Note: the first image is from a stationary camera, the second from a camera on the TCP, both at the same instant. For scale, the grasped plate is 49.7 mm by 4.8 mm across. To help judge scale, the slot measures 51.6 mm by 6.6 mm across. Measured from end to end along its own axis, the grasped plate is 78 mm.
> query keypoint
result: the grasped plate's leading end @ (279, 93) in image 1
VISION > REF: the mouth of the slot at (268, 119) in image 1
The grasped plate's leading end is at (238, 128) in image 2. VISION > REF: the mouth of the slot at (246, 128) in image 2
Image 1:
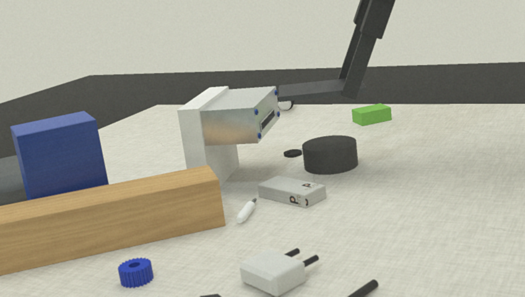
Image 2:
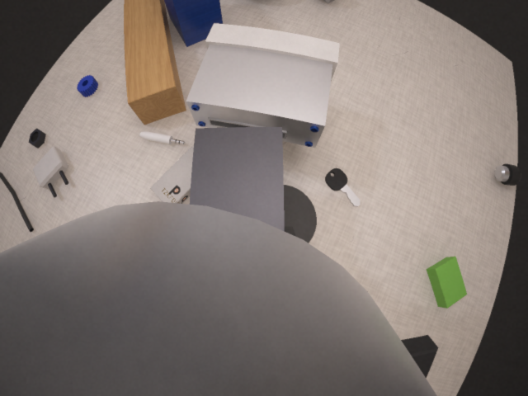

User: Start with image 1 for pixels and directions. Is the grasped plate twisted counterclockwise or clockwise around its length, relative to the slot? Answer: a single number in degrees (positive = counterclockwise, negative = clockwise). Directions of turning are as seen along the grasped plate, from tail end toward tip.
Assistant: 1

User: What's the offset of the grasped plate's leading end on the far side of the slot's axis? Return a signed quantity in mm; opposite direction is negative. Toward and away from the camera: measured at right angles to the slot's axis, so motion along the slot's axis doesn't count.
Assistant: -6.2

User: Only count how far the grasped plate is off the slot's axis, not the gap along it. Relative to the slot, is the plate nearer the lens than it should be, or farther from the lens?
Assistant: Nearer

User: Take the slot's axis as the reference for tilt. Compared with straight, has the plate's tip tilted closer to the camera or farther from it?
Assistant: Closer to the camera.

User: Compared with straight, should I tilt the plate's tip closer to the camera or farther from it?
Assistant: Farther from the camera.
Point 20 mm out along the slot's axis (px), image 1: (288, 118)
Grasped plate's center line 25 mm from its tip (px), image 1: (305, 90)
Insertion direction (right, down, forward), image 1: [-0.96, 0.04, 0.26]
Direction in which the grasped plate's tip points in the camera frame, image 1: [-0.99, 0.10, 0.07]
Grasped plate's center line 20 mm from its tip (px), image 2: (237, 161)
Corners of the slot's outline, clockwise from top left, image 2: (209, 119), (284, 133), (284, 137), (211, 124)
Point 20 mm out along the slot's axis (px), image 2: (239, 155)
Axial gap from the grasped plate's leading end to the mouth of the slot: 13.5 mm
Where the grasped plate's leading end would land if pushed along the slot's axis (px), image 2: (244, 109)
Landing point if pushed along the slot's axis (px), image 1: (265, 94)
